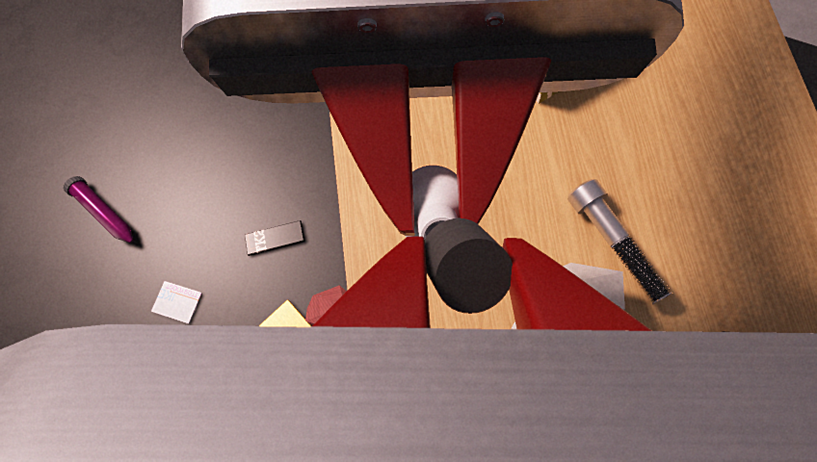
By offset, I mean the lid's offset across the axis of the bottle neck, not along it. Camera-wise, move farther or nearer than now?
Farther
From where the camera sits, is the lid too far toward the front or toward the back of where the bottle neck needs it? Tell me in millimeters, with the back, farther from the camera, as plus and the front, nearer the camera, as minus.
-1.2 mm
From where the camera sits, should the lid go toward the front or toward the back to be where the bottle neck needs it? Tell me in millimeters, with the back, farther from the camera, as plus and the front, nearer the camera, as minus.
+1.2 mm
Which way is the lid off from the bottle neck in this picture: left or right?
right
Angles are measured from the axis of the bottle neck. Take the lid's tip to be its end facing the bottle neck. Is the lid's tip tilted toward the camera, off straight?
Yes.
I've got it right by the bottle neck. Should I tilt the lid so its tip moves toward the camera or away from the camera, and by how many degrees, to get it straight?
Tip away from the camera, 3°
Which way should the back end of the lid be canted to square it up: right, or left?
It should be canted left.
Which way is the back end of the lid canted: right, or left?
It's canted right.
